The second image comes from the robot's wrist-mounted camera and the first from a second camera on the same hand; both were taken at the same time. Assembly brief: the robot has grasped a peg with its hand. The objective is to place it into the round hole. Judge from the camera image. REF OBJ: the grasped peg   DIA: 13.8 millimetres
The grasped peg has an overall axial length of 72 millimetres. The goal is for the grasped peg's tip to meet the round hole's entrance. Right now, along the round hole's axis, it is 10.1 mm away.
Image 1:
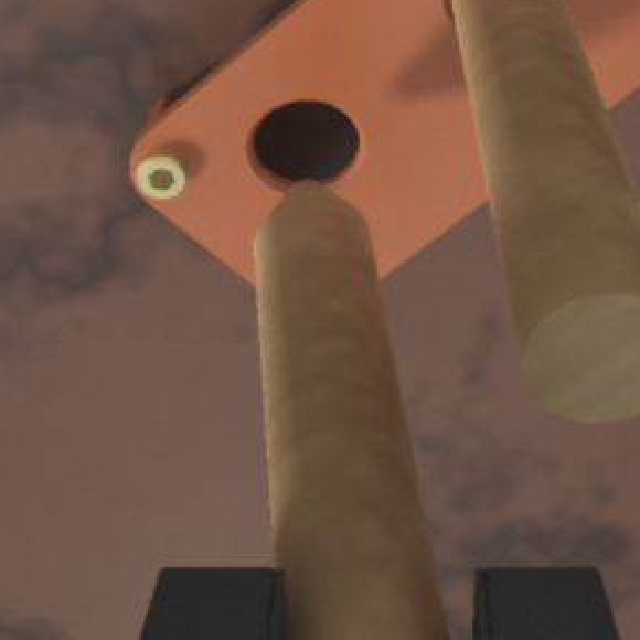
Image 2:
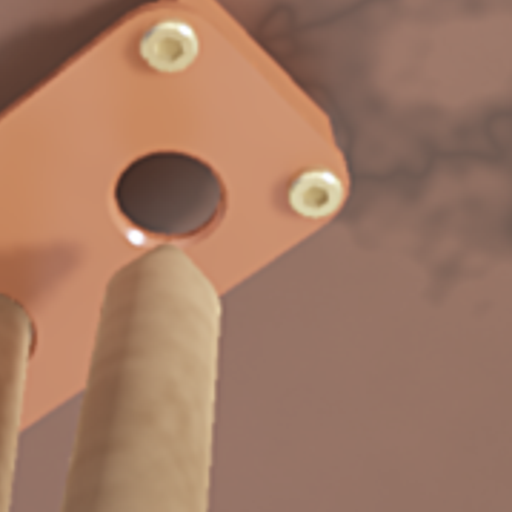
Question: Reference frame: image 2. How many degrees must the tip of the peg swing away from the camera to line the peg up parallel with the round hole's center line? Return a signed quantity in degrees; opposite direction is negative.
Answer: -1
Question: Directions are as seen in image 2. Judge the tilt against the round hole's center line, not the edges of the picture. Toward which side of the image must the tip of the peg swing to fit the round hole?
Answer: Left
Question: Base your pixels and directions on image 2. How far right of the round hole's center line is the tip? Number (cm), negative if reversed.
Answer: 0.0
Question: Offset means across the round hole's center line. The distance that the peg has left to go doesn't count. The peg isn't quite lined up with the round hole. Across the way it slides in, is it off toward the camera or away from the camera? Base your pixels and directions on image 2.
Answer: away
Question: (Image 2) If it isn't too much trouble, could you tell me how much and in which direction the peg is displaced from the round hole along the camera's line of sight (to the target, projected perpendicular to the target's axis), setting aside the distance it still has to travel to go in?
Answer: 1 mm away from the camera
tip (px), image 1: (306, 194)
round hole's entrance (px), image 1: (306, 148)
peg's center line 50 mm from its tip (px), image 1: (359, 600)
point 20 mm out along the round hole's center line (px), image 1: (303, 259)
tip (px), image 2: (167, 258)
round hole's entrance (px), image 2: (167, 200)
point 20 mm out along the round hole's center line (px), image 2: (170, 310)
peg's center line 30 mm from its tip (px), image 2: (140, 459)
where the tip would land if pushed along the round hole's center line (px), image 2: (166, 206)
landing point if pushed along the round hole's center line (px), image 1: (307, 142)
